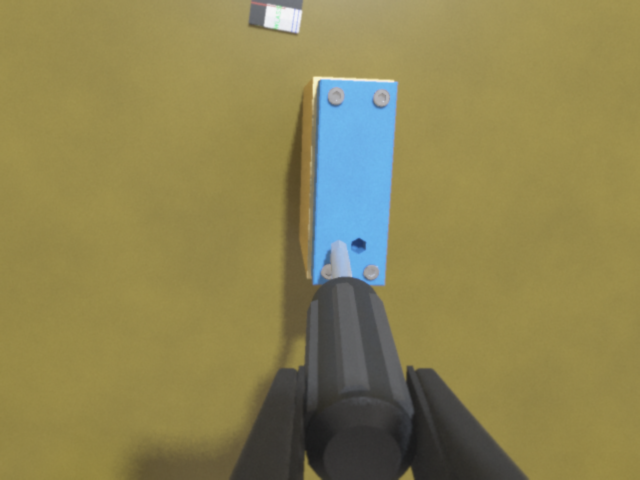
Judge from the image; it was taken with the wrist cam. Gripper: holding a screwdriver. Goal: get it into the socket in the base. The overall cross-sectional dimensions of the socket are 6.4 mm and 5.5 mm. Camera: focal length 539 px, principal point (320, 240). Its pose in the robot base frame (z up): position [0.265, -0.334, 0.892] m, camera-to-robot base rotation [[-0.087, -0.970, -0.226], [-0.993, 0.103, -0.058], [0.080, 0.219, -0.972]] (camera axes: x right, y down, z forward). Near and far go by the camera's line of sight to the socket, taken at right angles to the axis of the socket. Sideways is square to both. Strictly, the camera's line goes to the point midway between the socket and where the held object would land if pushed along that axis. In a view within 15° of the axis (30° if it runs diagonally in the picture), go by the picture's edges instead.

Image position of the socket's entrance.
(358, 245)
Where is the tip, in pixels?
(338, 247)
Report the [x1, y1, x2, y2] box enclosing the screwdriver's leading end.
[331, 239, 346, 255]
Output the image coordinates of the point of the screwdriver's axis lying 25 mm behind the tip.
(341, 271)
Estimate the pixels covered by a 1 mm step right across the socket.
2.7
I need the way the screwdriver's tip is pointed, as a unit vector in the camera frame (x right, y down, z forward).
[0.00, -0.28, 0.96]
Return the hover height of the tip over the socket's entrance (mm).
6.1
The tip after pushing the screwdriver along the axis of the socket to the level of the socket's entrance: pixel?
(336, 243)
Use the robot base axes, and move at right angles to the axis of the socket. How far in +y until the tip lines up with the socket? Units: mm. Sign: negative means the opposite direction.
-8.0
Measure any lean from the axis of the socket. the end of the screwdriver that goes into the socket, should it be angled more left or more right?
left
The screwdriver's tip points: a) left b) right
b
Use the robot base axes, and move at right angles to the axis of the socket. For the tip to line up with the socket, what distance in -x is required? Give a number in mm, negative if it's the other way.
1.7
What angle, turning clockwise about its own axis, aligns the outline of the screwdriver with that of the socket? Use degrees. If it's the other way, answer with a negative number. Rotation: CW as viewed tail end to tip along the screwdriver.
2
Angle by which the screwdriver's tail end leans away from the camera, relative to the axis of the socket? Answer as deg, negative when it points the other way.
1
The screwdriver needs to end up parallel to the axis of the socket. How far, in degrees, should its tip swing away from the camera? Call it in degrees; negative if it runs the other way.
1
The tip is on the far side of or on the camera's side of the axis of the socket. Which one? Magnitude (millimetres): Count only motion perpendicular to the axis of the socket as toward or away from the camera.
4.8 mm to the camera's side
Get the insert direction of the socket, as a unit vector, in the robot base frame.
[0.00, 0.00, -1.00]
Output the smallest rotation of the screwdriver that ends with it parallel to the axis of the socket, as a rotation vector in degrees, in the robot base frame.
[5, 3, 0]
